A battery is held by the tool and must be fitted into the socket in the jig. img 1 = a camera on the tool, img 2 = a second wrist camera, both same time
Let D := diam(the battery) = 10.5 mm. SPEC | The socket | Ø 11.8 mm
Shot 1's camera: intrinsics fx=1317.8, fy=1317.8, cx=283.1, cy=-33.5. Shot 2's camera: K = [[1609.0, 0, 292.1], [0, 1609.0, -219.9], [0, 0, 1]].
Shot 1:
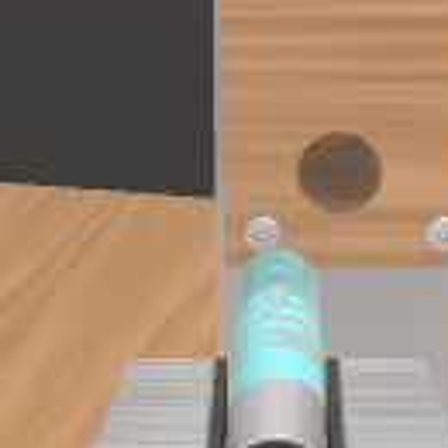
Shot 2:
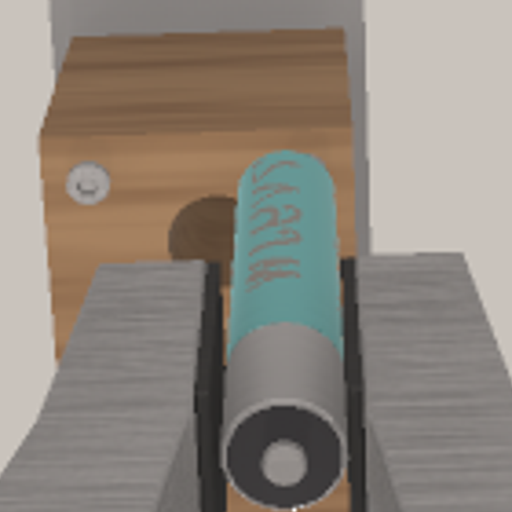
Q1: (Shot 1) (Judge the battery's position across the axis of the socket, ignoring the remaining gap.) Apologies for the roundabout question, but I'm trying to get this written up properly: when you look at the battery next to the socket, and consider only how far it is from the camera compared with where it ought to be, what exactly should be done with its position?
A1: Move it closer to the camera
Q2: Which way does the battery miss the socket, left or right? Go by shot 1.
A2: left
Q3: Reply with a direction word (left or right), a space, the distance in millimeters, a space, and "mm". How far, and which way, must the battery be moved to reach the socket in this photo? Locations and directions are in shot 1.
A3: right 9 mm
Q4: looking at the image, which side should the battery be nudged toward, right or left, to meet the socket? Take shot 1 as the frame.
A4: right
